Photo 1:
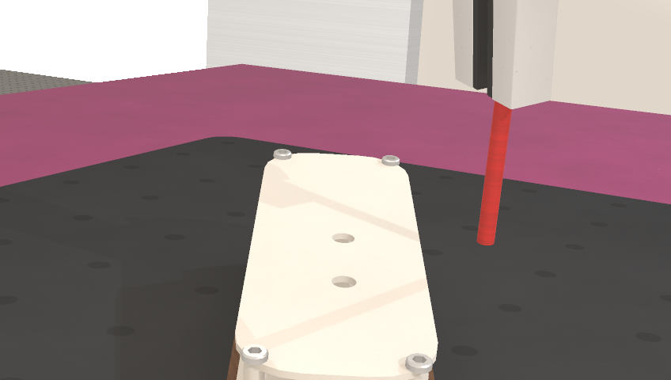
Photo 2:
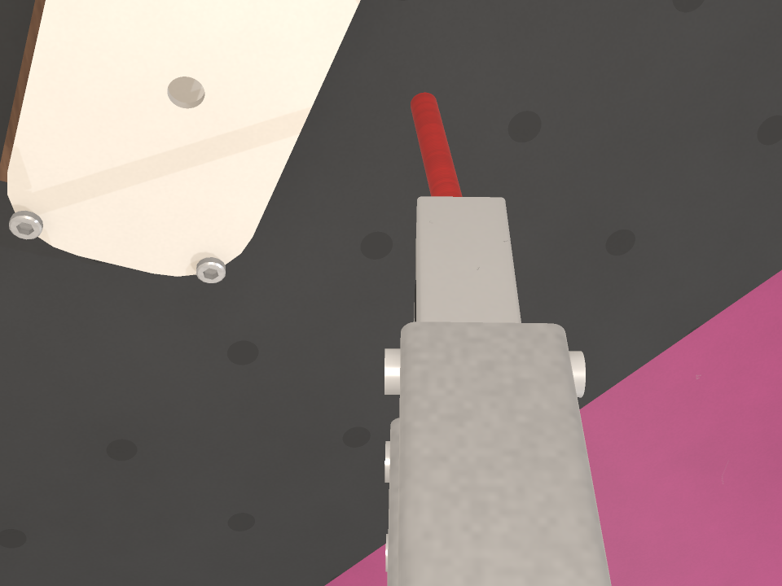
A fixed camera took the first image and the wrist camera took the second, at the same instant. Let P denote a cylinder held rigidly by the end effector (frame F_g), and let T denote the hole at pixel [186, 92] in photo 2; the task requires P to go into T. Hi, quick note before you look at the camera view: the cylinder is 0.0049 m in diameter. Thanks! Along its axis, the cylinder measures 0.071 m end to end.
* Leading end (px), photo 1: [485, 241]
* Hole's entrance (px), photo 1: [343, 281]
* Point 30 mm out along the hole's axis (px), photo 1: [351, 177]
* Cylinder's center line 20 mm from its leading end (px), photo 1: [494, 175]
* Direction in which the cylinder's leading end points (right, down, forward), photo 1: [-0.06, 0.92, 0.38]
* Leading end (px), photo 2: [423, 104]
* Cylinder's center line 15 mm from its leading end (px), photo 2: [435, 152]
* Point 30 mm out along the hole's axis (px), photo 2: [177, 194]
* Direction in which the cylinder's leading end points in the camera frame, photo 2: [-0.11, -0.69, 0.71]
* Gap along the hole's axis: 6 mm
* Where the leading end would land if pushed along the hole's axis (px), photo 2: [418, 85]
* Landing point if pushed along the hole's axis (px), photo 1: [482, 261]
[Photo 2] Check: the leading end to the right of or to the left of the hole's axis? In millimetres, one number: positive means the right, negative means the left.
+43
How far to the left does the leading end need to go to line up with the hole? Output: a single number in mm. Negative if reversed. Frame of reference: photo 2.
+43
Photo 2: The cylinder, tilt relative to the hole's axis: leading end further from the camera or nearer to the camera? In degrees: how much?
0°
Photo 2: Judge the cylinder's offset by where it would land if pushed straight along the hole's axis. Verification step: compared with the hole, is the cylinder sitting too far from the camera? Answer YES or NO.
YES
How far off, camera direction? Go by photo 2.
2 mm too far from the camera.
